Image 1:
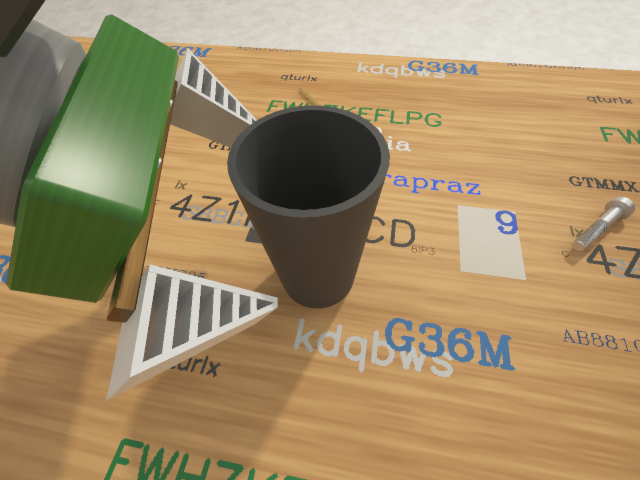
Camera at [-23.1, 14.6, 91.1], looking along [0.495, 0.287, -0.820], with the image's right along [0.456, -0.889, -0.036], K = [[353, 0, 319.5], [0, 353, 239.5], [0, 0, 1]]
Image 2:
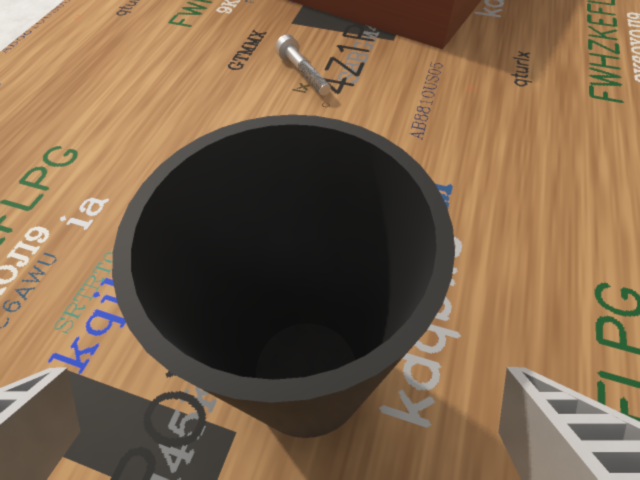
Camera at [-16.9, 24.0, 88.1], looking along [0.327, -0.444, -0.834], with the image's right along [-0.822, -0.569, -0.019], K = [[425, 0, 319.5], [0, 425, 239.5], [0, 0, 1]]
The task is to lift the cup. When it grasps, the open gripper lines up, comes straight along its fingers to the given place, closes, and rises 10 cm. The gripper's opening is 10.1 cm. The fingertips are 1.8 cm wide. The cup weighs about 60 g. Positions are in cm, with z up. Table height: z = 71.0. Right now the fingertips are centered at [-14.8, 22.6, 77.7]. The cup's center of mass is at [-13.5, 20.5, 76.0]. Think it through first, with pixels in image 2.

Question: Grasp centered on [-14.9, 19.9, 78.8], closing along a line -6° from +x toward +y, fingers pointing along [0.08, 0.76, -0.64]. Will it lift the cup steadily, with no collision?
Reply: Open fingertips: [216, 193] and [557, 444]
Their height above the table: 7.8 cm
Way in: clear.
The fingers overlap it by 3.5 cm from their tips.
Width at the pads: 6.3 cm
Once gripped, the pads press on it about 10° from head-on.
Weight: about 60 g
Center of mass: [299, 326]
The pads can hold that.
Answer: Yes.
